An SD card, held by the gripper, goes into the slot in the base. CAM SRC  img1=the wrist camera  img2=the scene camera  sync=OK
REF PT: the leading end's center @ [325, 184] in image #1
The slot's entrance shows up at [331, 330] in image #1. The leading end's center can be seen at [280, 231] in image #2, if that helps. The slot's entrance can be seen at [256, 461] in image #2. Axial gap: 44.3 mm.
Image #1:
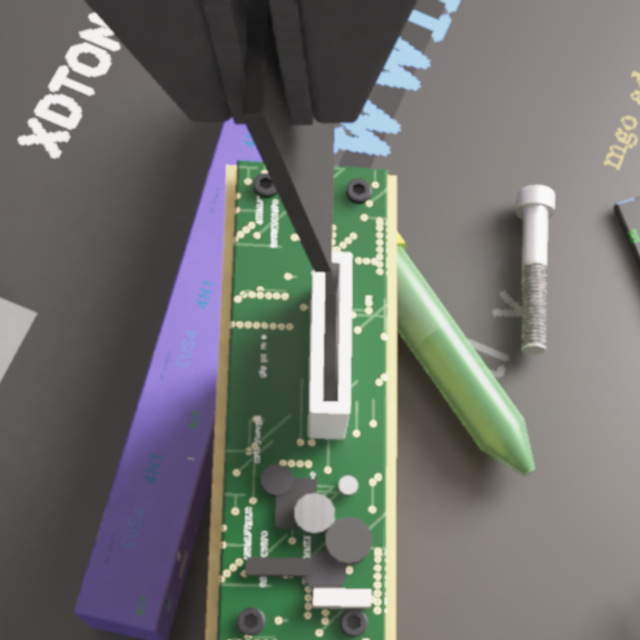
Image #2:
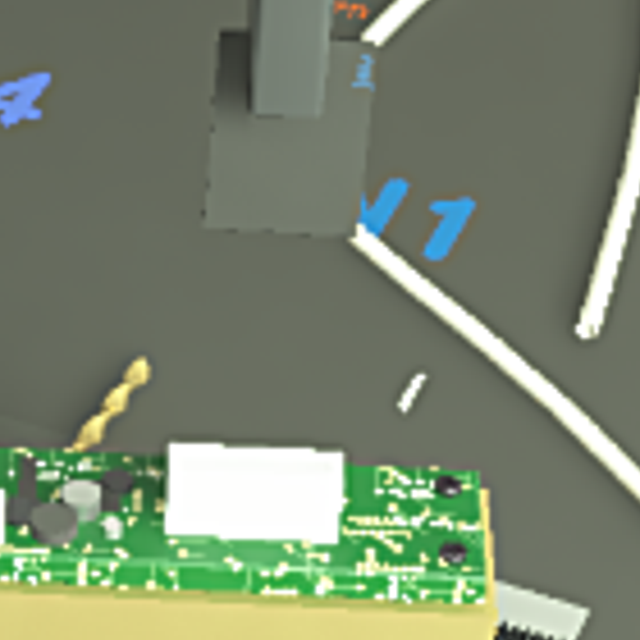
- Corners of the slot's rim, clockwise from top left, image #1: [324, 261], [340, 262], [338, 402], [322, 401]
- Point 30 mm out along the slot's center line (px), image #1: [342, 243]
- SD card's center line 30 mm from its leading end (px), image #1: [262, 19]
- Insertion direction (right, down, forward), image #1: [-0.12, 0.24, 0.96]
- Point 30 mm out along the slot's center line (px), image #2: [271, 315]
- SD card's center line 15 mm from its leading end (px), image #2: [288, 140]
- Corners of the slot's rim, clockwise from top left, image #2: [181, 451], [331, 459], [332, 470], [181, 462]
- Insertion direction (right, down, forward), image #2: [-0.06, 0.76, 0.64]
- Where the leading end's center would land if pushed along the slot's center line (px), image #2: [259, 449]
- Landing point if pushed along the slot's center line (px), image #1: [313, 327]
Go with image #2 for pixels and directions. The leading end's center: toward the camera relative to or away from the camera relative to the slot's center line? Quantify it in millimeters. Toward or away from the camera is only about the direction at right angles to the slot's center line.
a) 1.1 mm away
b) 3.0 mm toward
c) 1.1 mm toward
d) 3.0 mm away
d
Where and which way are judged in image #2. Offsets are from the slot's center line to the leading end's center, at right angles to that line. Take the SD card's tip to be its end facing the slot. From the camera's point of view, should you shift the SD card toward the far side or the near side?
The near side
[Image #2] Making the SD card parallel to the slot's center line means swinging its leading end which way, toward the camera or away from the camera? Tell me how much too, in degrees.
Away, 14 degrees
